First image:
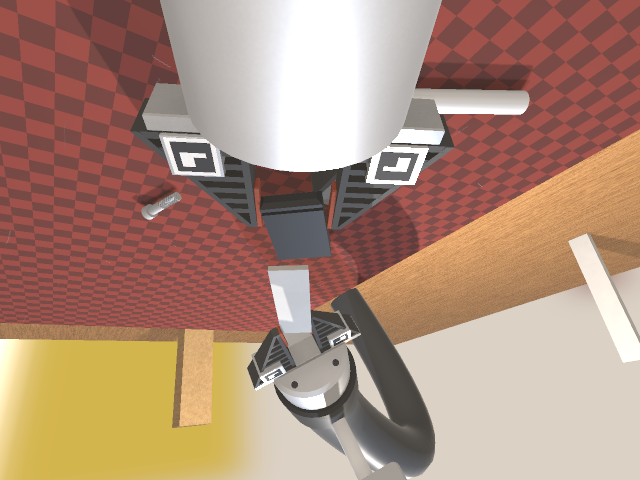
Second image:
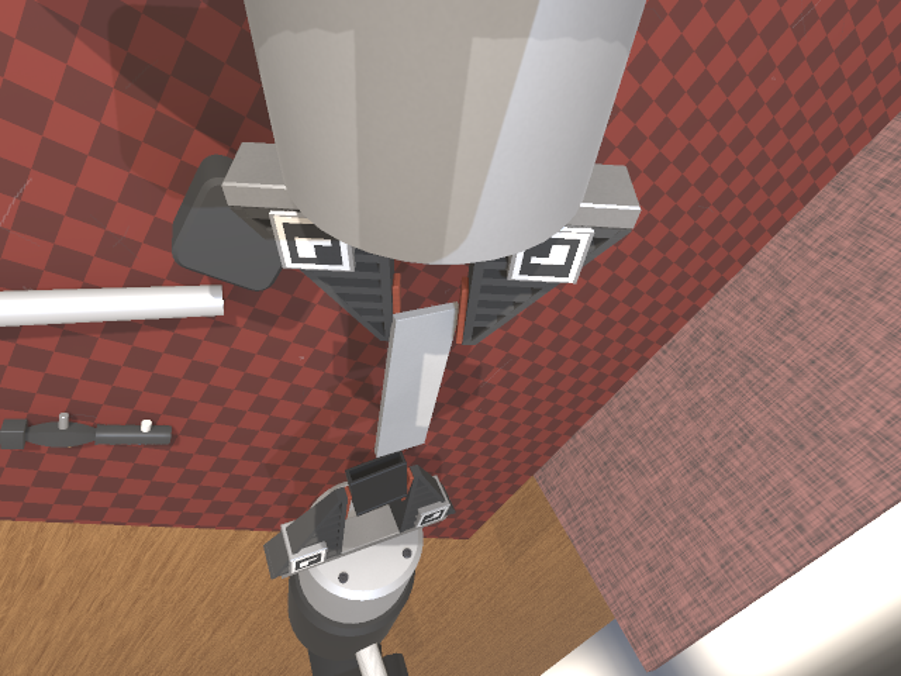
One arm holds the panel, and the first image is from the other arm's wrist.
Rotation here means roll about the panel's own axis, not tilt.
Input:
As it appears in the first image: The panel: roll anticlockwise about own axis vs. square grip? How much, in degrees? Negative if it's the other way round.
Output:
-24
